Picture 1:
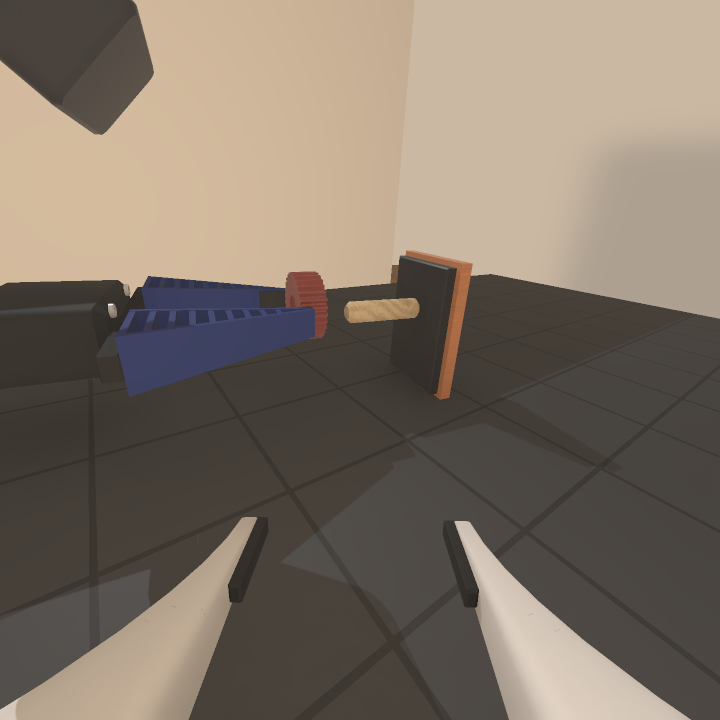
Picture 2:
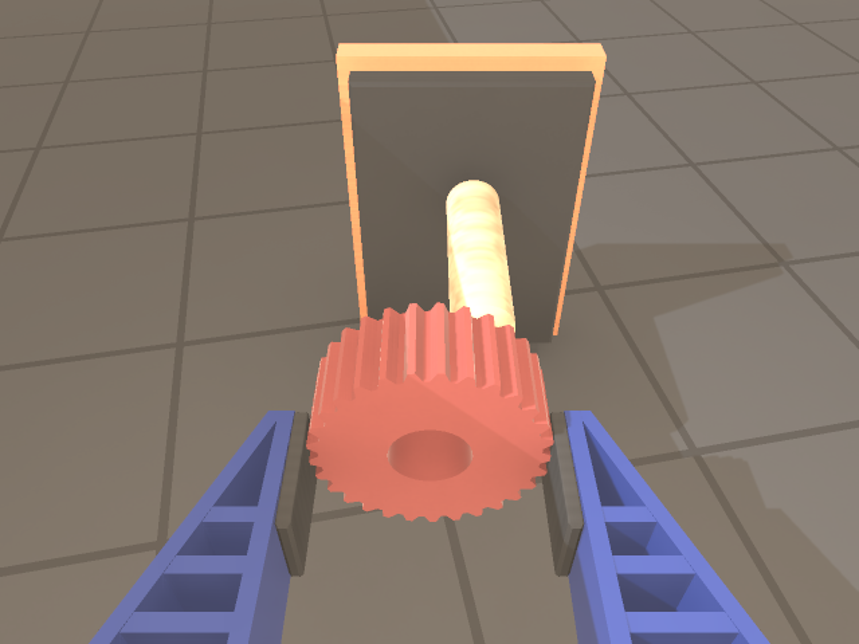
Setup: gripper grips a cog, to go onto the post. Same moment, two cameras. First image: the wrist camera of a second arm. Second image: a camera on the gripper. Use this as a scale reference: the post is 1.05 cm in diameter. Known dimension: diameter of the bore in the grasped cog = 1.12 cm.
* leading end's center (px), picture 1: (317, 305)
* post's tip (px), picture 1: (346, 312)
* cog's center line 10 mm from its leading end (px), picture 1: (297, 306)
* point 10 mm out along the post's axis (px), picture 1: (327, 314)
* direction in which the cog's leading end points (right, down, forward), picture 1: [0.91, -0.12, 0.40]
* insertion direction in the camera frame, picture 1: [0.91, -0.12, 0.40]
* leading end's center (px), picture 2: (430, 386)
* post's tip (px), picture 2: (483, 338)
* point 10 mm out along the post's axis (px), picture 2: (487, 385)
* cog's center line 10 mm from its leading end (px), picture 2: (430, 442)
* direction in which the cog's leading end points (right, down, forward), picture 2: [0.00, -0.68, 0.73]
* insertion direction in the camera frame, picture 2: [0.00, -0.68, 0.73]
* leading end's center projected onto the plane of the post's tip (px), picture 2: (429, 327)
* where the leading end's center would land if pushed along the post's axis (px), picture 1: (340, 303)

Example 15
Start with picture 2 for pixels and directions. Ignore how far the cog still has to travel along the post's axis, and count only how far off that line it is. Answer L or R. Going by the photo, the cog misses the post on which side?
L

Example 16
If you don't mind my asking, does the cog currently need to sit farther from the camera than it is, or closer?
farther

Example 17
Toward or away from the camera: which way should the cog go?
Away from the camera

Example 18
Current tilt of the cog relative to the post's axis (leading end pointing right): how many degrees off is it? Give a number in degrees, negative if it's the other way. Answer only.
0
